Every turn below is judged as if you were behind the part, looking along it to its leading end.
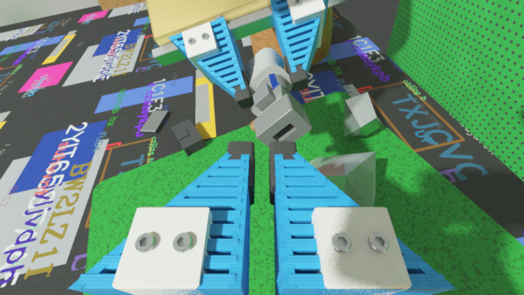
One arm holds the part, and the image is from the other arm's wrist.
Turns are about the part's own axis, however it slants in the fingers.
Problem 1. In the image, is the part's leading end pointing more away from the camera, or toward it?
toward
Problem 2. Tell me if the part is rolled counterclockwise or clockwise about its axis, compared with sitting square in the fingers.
clockwise
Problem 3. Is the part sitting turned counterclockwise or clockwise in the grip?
clockwise
